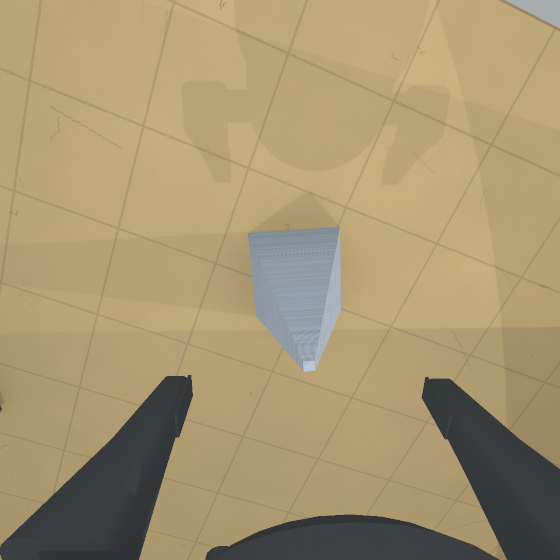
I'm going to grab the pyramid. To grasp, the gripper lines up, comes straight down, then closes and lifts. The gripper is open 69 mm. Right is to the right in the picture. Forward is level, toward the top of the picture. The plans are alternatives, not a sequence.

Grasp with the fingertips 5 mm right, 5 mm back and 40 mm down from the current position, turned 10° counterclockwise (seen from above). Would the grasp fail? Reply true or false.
false

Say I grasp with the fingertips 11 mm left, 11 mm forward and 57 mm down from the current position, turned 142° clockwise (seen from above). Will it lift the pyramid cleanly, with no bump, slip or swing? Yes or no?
No

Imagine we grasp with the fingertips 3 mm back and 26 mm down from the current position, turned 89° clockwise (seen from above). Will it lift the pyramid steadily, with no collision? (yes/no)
yes
